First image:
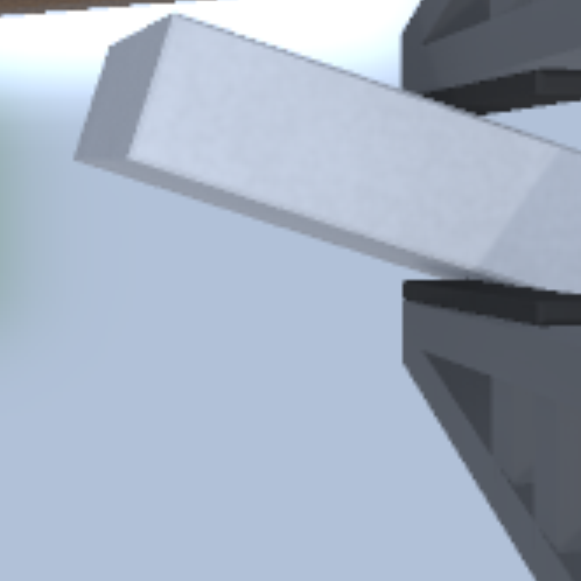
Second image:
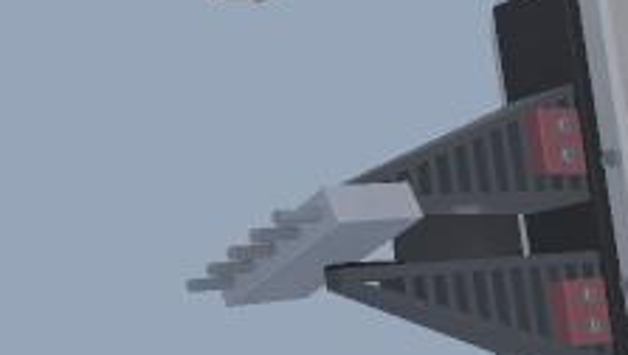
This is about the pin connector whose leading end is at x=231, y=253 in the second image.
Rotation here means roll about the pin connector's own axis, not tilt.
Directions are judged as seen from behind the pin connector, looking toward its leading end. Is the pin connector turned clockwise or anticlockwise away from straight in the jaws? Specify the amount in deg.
Clockwise, 18°
